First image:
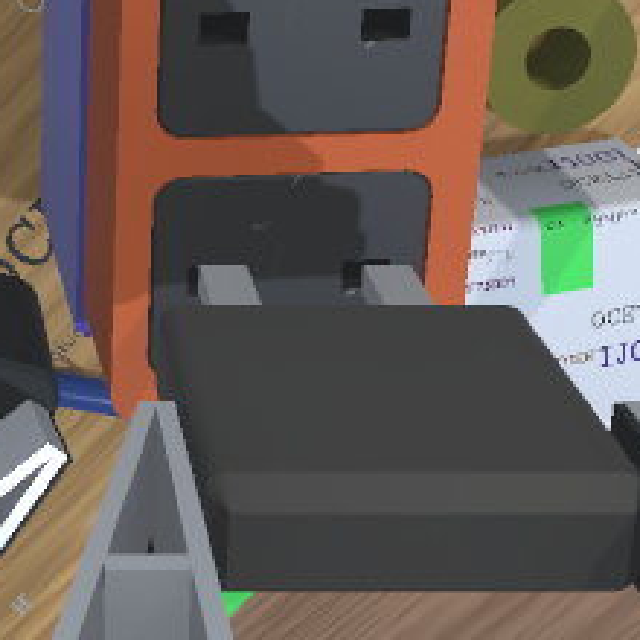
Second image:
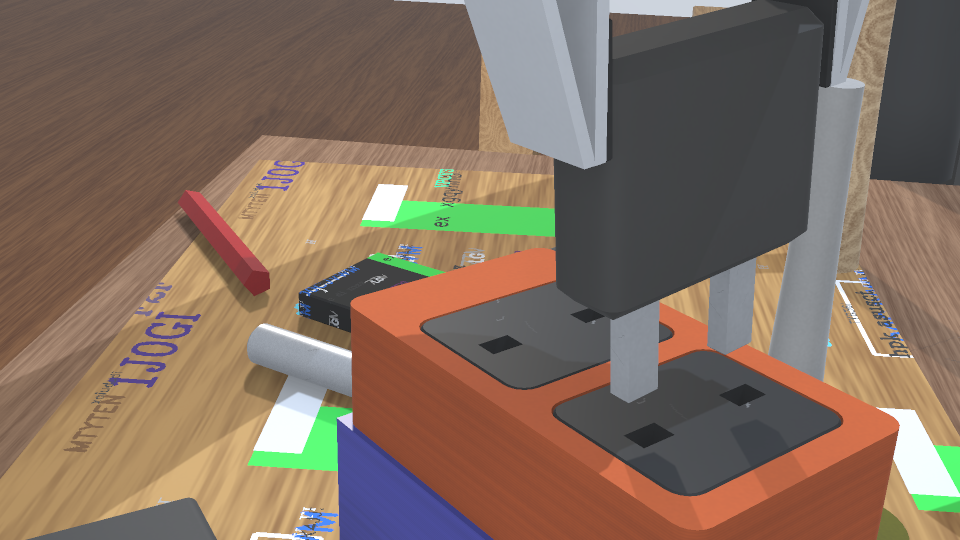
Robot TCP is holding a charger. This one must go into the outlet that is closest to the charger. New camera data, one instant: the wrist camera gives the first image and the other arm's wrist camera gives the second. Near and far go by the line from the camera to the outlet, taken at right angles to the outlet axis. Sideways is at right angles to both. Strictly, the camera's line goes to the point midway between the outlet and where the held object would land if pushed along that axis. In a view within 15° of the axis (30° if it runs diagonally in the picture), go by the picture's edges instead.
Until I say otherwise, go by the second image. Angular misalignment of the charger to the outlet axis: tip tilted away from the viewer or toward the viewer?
Away
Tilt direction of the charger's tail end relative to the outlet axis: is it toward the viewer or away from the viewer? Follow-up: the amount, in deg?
Toward, 3°
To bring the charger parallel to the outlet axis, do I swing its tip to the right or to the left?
Left
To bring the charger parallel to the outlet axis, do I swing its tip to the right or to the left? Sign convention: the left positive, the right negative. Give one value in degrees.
4
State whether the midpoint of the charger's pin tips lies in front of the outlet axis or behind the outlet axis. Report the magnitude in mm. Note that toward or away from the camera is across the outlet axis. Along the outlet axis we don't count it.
Behind, 2.2 mm
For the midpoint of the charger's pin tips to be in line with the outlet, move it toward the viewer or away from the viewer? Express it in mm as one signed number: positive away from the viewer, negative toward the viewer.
-2.2
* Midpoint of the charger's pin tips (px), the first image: (302, 276)
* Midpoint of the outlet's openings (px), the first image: (288, 277)
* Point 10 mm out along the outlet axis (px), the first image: (310, 314)
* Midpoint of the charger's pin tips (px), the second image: (683, 369)
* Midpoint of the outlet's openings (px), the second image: (697, 414)
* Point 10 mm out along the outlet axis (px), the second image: (704, 359)
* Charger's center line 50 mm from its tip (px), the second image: (693, 65)
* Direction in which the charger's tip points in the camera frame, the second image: [0.05, 0.90, 0.43]
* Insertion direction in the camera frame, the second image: [-0.03, 0.92, 0.40]
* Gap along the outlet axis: 6.6 mm
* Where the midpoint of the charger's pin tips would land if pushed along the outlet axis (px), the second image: (679, 404)
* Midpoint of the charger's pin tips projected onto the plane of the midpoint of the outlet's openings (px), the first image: (288, 252)
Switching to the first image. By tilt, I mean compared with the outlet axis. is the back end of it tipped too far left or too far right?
left
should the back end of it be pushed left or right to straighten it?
right
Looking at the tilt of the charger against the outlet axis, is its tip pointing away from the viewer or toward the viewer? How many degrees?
Away, 3°
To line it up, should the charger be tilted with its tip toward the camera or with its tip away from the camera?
Tilt it 3° with its tip toward the camera.
